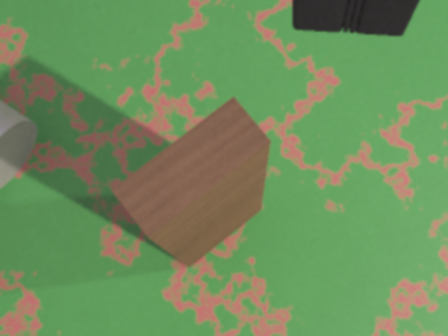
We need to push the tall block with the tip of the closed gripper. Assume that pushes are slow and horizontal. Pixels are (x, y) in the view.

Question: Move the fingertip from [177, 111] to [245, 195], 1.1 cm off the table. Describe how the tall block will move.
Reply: It slides, and turns clockwise by about 35° (seen from above).
